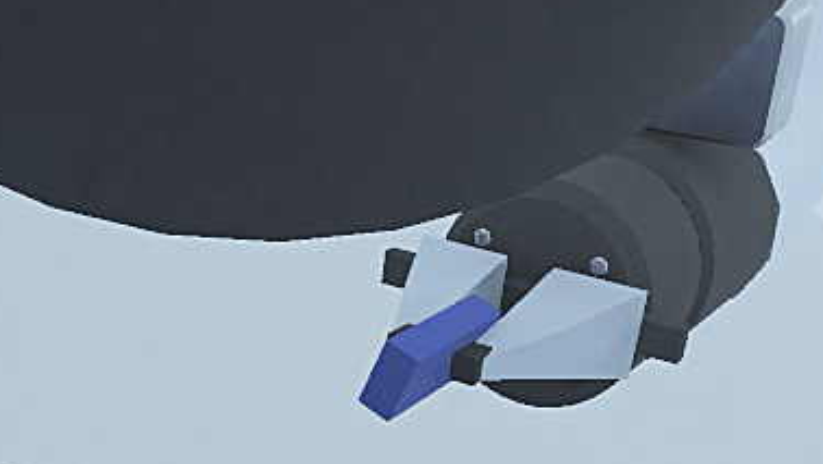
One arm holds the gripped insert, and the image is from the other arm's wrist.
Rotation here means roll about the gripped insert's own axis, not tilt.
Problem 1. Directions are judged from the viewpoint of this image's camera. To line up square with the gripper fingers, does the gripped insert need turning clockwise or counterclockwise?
Counterclockwise
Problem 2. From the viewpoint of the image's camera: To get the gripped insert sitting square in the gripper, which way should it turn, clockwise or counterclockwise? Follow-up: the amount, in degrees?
Counterclockwise, 18°
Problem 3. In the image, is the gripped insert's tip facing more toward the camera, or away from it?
Toward
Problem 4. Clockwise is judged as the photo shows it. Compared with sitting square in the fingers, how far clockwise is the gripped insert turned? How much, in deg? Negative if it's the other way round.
18
